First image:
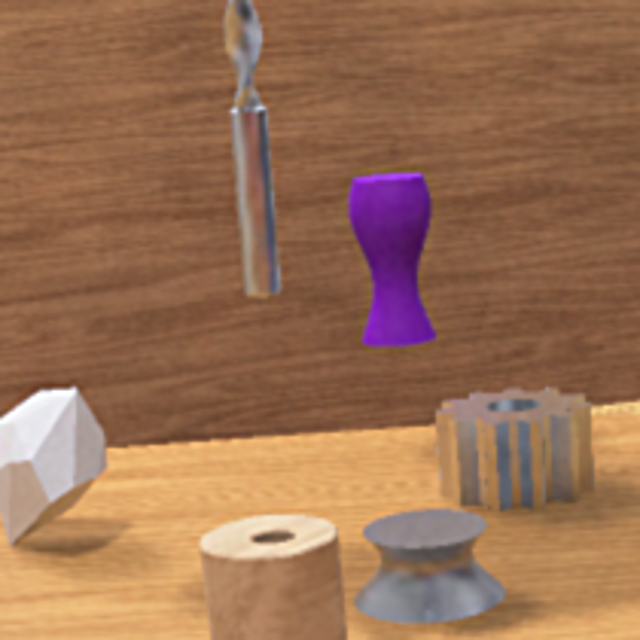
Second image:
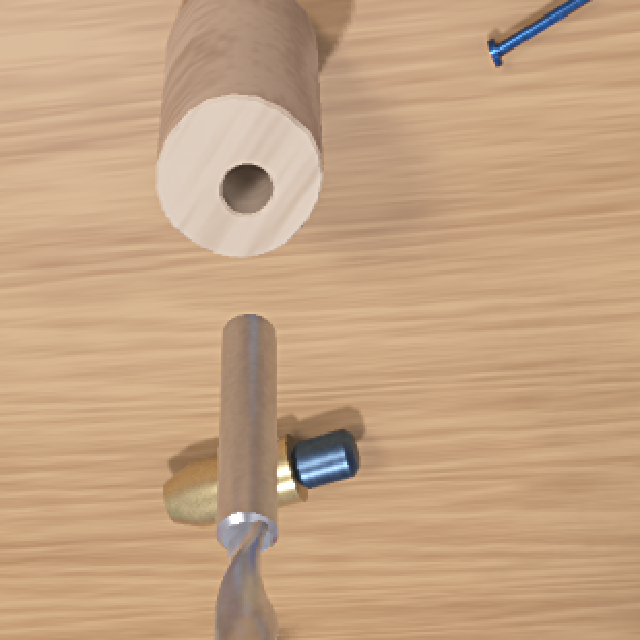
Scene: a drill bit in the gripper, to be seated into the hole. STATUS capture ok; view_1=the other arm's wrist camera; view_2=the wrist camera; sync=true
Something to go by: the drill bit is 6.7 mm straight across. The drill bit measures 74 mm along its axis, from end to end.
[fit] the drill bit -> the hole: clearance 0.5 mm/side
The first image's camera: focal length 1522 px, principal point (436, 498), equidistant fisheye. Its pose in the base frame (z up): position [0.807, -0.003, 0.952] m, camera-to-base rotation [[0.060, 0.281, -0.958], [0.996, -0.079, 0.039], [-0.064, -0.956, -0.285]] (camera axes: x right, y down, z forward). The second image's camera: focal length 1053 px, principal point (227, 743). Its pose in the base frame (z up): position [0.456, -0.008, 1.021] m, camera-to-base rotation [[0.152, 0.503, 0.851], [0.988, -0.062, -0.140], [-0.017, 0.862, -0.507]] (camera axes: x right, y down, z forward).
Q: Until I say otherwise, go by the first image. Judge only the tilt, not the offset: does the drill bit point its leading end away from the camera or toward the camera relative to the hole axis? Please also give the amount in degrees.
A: 0°
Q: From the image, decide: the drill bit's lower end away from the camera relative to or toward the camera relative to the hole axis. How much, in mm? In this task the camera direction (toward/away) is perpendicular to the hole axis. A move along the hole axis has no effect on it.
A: away, 7.7 mm
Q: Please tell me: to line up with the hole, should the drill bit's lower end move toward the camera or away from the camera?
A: toward
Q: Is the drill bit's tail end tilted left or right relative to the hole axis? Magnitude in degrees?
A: 0°
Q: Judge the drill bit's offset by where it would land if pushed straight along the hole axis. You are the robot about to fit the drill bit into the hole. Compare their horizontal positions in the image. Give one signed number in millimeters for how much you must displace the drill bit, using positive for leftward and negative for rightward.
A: +2.1 mm
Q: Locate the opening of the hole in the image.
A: (273, 536)
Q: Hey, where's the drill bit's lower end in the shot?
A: (263, 294)
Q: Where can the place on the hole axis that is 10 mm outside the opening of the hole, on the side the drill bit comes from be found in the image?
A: (268, 482)
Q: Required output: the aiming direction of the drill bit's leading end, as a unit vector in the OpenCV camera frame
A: [0.06, 0.96, 0.28]
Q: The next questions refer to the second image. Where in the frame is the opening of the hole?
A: (247, 190)
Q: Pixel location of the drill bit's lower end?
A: (248, 333)
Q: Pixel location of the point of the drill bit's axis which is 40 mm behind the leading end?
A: (246, 589)
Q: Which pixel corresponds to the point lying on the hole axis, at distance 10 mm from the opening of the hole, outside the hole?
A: (246, 232)
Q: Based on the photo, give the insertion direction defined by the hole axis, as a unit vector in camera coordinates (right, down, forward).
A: [0.02, -0.86, 0.51]
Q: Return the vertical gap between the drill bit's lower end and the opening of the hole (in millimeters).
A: 42.1 mm
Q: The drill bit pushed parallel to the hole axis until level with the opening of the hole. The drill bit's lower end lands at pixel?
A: (250, 137)
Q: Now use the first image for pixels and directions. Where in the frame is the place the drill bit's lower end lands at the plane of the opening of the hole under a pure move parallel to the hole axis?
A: (284, 522)
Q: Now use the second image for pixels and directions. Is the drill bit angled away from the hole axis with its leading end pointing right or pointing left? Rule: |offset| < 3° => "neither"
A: neither
